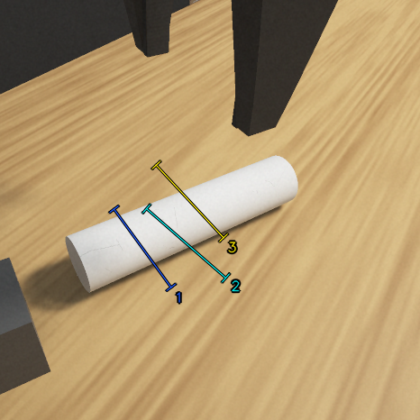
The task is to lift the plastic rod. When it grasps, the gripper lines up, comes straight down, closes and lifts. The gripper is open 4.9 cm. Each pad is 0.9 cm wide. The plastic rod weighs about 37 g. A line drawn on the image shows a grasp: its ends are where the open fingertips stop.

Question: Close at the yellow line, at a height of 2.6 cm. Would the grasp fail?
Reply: Yes.
